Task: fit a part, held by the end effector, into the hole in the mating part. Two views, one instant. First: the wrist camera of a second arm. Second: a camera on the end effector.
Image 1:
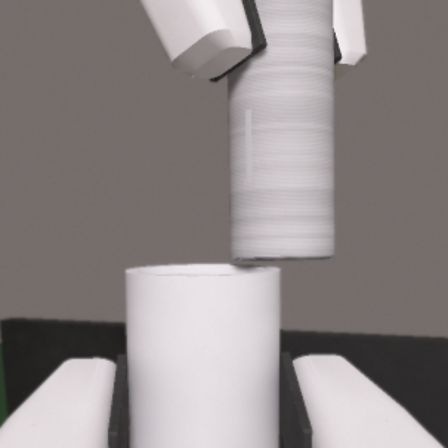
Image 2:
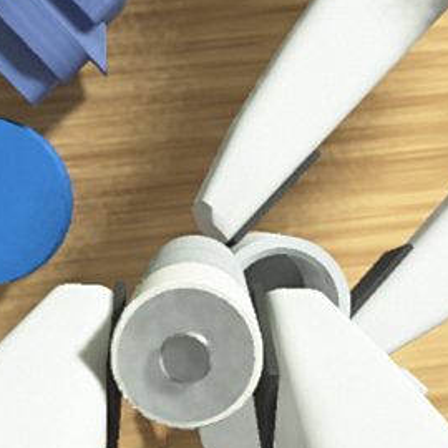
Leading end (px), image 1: (282, 259)
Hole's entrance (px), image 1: (202, 269)
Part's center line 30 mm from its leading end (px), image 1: (279, 35)
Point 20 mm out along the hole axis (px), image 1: (201, 110)
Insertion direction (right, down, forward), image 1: [0.01, 0.98, 0.17]
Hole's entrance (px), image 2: (281, 305)
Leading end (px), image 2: (194, 285)
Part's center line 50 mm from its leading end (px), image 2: (186, 355)
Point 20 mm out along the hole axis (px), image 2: (301, 320)
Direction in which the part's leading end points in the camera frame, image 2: [0.02, -0.15, 0.99]
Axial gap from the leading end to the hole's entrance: 0.7 mm
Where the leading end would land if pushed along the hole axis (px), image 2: (194, 284)
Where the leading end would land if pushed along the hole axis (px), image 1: (282, 264)

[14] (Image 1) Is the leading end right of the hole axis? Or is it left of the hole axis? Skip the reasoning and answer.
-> Right

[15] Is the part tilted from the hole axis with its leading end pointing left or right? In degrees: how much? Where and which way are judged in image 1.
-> Right, 1°

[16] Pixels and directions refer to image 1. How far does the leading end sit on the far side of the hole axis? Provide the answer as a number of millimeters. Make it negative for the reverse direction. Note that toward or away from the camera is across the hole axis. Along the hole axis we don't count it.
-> +7.5

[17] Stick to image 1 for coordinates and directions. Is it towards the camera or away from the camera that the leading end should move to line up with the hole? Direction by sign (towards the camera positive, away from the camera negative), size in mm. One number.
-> +7.5

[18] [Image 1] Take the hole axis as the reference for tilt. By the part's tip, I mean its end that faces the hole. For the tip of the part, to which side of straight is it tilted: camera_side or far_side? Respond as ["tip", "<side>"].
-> ["tip", "camera_side"]

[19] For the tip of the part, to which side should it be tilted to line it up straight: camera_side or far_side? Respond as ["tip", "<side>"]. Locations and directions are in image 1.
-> ["tip", "far_side"]
